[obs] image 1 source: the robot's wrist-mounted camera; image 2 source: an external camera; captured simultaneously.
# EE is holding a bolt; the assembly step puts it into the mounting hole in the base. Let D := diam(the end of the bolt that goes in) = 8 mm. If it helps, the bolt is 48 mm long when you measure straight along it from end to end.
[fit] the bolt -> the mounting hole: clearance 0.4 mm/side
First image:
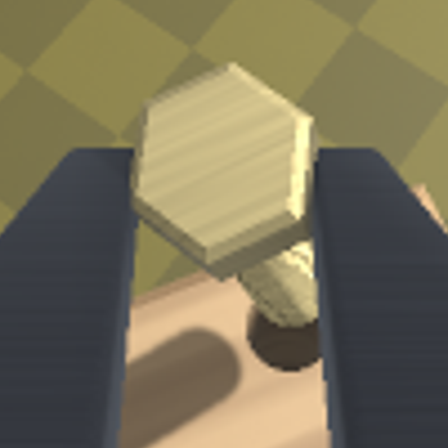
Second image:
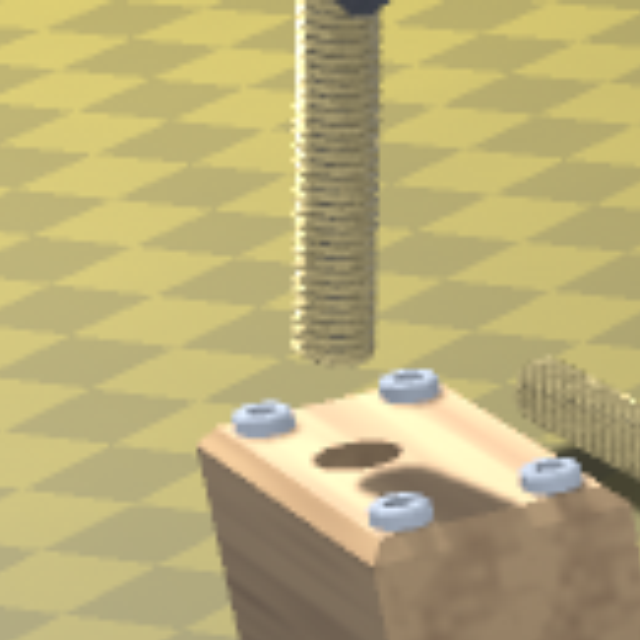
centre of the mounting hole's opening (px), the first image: (288, 327)
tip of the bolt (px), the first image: (292, 283)
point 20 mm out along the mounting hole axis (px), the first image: (295, 244)
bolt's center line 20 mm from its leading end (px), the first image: (266, 240)
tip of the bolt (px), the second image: (334, 350)
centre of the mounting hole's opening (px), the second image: (357, 455)
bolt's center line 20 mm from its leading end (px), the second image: (336, 157)
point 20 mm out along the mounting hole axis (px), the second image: (316, 256)
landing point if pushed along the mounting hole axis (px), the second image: (356, 455)
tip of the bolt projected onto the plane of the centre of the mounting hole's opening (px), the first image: (289, 326)

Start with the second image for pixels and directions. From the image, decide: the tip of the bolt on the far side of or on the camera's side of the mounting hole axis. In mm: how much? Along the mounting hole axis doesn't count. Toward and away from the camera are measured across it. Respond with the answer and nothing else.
0.1 mm to the far side

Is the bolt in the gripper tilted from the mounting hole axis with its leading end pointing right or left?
left

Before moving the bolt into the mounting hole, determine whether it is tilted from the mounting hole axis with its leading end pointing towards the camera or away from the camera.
away

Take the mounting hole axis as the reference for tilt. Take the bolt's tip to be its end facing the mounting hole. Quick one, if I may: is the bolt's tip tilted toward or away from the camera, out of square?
Away
